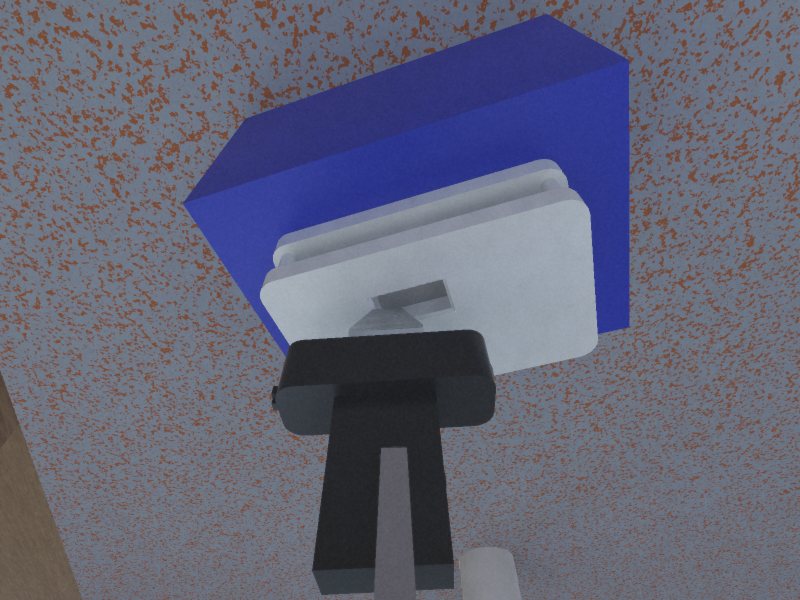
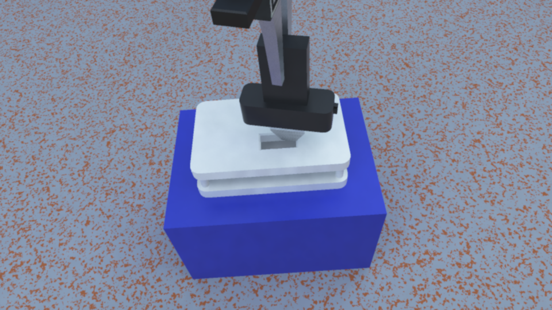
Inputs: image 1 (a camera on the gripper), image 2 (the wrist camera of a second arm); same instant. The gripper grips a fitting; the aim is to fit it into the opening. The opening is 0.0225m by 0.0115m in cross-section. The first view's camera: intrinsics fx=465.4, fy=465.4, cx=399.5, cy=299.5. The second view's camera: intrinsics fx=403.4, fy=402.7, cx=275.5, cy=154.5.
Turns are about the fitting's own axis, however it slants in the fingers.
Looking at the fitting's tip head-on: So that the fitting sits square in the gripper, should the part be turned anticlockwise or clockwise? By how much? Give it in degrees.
Anticlockwise, 4°
